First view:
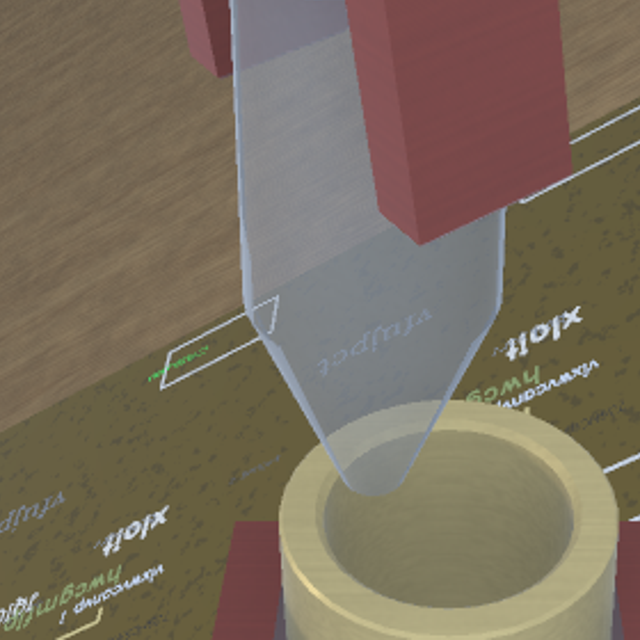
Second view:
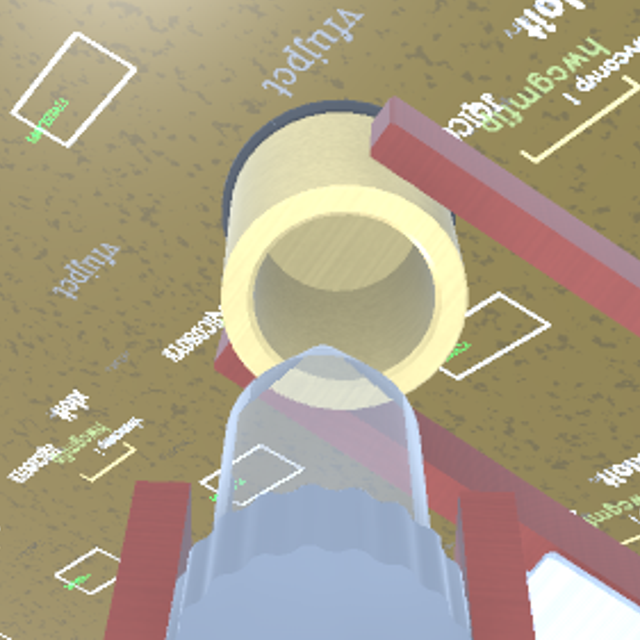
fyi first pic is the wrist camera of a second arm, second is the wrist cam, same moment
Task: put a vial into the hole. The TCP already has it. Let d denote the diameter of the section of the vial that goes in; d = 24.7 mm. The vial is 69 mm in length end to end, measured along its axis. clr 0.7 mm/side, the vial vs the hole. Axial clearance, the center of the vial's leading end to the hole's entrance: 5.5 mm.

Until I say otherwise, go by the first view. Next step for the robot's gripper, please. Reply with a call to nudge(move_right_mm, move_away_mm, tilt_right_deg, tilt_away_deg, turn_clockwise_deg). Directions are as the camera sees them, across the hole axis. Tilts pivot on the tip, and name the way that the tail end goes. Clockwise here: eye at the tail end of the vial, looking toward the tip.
nudge(7.7, 1.2, -1, -2, 0)
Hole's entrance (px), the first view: (448, 506)
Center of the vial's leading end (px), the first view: (373, 475)
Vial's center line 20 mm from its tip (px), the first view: (373, 310)
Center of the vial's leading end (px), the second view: (323, 365)
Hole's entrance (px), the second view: (344, 301)
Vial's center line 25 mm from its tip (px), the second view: (322, 455)
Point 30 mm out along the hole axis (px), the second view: (351, 408)
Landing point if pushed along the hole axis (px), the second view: (322, 346)
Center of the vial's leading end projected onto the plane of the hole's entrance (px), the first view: (374, 516)

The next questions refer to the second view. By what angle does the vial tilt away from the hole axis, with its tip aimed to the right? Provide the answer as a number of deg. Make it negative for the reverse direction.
1

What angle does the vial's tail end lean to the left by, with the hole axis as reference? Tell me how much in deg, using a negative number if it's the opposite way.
1
